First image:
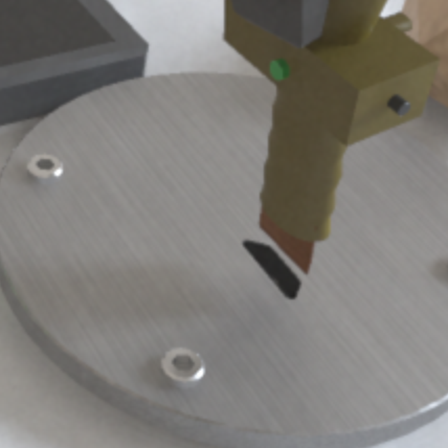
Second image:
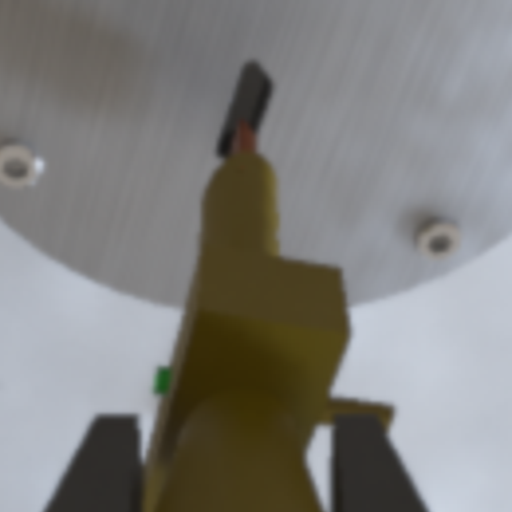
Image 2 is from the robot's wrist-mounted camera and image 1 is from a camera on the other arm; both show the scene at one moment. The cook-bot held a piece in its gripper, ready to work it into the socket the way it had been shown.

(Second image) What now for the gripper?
Tilt the piece's tail end 4 deg right and 3 deg to the far side, pivoting on its tip. Turn it 3 deg clockwise, as seen from its tail end. Shift the piece 0.0017 m right and 0.0022 m to the near side. Then push it straight in.
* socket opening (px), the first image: [274, 266]
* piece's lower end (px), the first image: [288, 247]
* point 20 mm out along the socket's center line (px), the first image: [298, 178]
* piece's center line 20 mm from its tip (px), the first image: [304, 155]
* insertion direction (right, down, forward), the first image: [-0.07, 0.77, 0.64]
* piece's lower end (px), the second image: [239, 163]
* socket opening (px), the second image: [246, 112]
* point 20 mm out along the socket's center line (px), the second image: [261, 213]
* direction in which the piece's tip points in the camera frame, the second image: [0.01, -0.50, 0.86]
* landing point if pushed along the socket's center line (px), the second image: [234, 129]
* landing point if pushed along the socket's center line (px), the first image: [279, 278]
